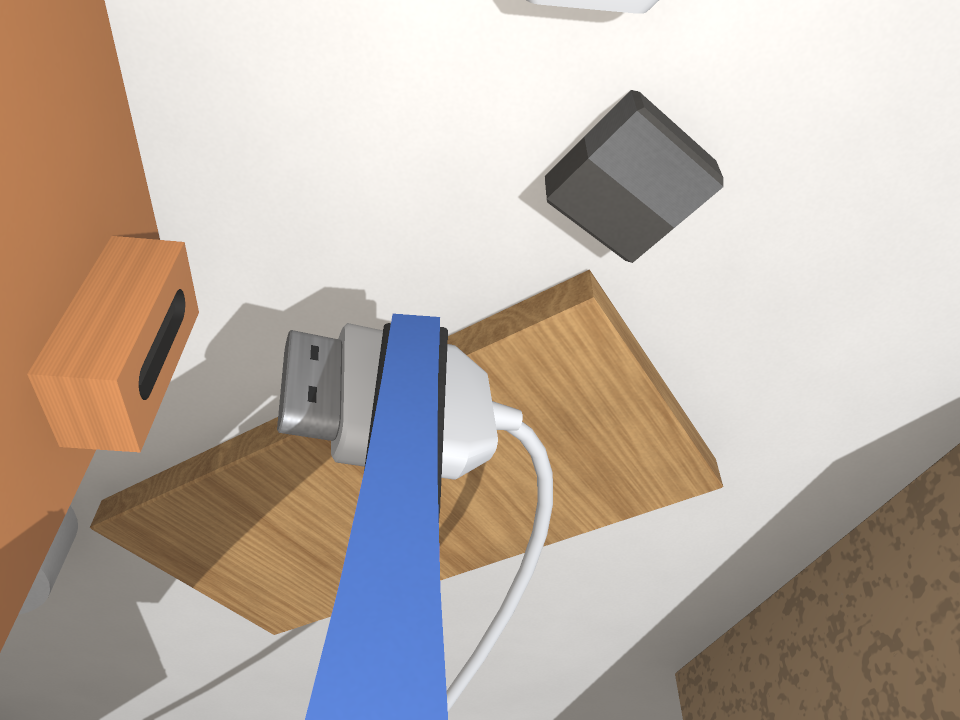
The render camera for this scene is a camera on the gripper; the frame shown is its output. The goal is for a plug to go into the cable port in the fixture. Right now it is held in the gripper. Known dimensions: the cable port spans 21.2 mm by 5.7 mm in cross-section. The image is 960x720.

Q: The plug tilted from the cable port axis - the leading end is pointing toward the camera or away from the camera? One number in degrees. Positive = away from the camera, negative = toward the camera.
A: -17

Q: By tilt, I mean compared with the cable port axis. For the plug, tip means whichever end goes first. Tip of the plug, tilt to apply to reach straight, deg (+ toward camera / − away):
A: -17°

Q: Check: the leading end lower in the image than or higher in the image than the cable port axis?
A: Lower

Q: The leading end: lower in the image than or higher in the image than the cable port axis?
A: Lower

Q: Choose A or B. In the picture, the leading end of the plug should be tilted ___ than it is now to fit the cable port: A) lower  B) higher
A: A

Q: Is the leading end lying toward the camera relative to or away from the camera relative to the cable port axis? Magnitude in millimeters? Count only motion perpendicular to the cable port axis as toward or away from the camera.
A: 8.0 mm away

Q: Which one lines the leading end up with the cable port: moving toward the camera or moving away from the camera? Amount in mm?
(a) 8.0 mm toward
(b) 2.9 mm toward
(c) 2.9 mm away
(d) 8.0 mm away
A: a

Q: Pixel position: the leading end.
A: (283, 378)

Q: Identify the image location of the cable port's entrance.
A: (163, 341)

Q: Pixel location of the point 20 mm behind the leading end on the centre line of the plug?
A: (404, 400)

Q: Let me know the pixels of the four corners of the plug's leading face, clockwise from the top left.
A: (290, 324), (282, 417), (275, 438), (284, 344)

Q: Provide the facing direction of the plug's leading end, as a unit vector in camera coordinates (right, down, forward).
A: [-0.92, -0.19, -0.34]

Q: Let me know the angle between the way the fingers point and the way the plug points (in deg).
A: 97

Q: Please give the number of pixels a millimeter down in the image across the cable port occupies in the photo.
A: 6.8

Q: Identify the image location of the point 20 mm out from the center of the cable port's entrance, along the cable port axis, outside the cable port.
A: (301, 352)

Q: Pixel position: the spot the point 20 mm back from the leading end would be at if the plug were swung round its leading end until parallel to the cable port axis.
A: (410, 388)

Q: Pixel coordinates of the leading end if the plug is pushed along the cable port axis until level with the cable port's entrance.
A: (179, 370)

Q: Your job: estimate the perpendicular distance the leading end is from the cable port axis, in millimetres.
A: 9.0
